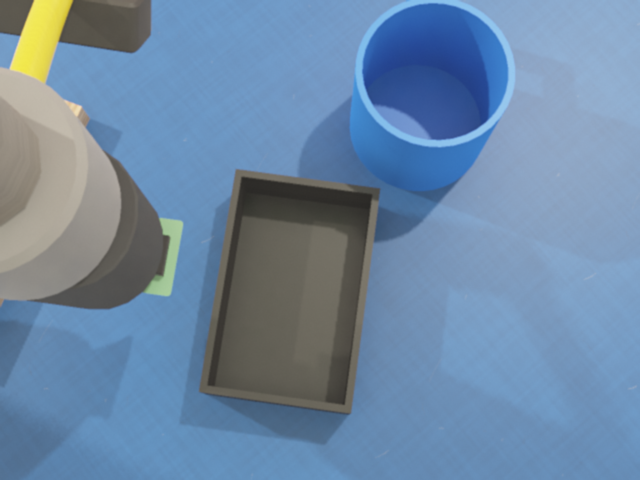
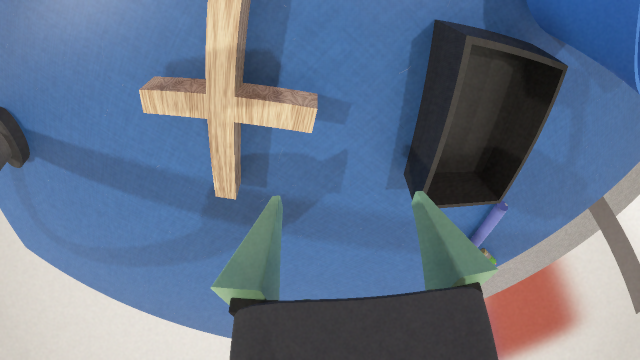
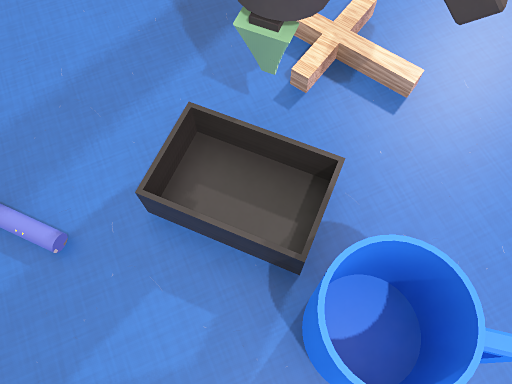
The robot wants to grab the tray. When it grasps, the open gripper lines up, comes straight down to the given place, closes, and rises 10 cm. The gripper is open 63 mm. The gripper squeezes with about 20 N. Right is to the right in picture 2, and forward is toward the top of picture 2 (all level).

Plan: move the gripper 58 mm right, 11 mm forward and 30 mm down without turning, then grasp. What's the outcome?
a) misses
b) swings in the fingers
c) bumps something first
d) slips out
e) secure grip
a

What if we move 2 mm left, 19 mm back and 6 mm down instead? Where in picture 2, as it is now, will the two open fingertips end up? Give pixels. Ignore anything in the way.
(282, 215) and (397, 211)

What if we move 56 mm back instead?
(292, 256) and (389, 253)

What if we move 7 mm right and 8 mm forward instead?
(296, 190) and (431, 185)

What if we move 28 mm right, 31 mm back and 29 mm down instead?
(335, 198) and (428, 194)
